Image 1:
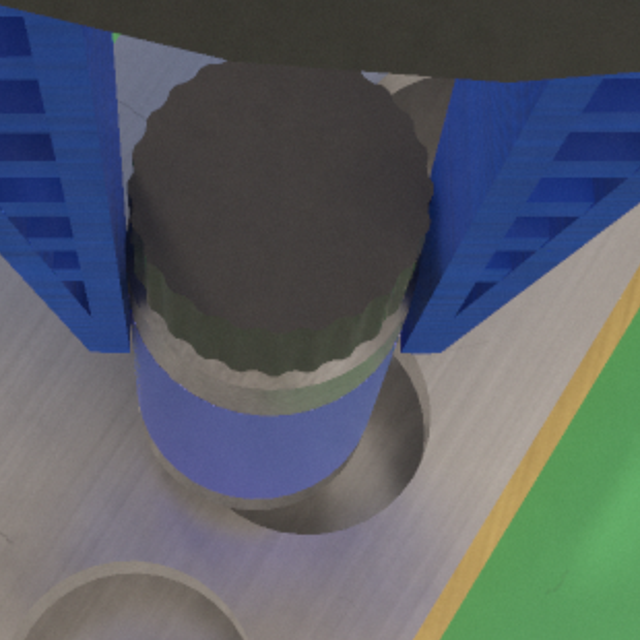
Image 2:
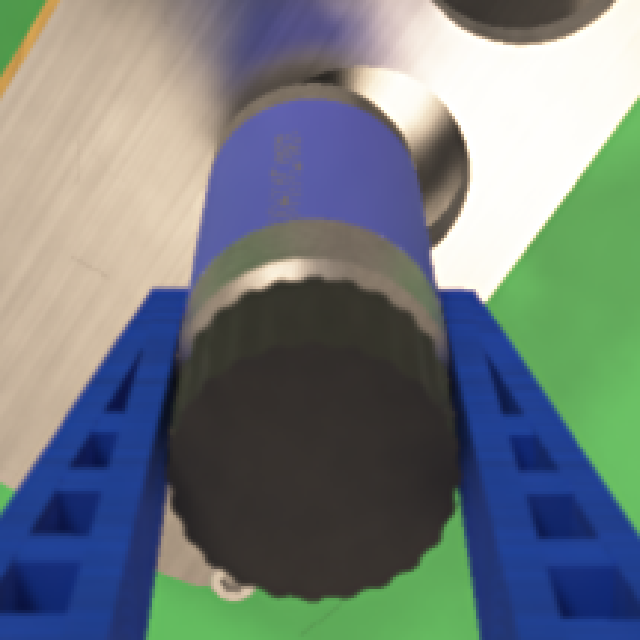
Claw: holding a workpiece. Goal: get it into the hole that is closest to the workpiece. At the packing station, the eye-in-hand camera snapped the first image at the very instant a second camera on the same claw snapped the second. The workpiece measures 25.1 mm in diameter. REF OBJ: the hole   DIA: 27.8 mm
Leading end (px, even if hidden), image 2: (313, 175)
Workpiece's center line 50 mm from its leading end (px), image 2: (313, 379)
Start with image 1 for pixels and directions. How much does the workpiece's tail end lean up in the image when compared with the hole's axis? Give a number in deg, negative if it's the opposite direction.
0
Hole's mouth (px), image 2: (360, 173)
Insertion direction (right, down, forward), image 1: [0.06, 0.29, 0.95]
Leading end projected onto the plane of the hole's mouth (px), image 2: (313, 168)
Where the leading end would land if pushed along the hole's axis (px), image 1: (252, 407)
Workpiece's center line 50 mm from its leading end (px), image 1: (271, 252)
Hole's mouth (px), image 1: (305, 412)
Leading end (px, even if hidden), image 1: (252, 402)
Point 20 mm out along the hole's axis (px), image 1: (311, 362)
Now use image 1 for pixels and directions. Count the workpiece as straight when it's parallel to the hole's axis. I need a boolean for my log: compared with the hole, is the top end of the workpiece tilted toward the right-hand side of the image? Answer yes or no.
yes
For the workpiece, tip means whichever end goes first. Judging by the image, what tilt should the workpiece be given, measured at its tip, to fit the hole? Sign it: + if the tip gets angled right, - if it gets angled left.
2°
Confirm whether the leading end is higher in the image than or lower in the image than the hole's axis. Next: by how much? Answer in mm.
Higher, 0.6 mm
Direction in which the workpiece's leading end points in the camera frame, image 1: [0.03, 0.29, 0.96]
